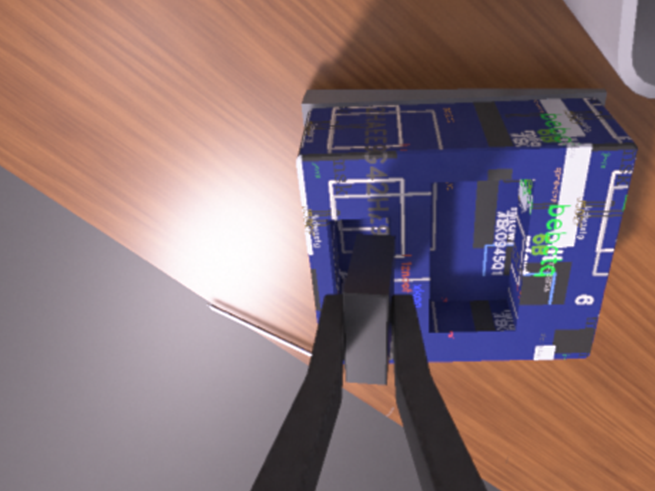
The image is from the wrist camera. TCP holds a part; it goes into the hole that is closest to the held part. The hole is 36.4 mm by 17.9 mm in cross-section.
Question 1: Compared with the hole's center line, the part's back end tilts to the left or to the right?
left
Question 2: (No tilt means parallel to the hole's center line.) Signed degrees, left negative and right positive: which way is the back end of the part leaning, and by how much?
-5°
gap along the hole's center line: 8 mm
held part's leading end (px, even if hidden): (376, 275)
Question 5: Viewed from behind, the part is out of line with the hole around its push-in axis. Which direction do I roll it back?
Counterclockwise
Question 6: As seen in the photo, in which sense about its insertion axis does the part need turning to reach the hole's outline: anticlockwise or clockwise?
anticlockwise
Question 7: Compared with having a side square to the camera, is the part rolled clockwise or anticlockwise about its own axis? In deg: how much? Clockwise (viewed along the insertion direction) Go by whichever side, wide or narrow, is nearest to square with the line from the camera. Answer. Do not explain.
anticlockwise, 7°
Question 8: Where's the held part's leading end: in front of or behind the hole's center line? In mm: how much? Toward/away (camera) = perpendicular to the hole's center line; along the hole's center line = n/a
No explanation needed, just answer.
in front, 4 mm
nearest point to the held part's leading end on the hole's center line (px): (361, 284)
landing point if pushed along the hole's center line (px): (375, 258)
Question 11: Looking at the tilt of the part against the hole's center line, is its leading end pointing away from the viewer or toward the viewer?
away
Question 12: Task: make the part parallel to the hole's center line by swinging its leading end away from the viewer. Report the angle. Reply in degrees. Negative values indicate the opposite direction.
-6
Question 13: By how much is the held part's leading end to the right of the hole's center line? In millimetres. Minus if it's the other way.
5
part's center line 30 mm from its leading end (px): (365, 341)
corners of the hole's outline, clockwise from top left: (329, 221), (387, 219), (390, 307), (338, 308)
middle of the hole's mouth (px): (361, 266)
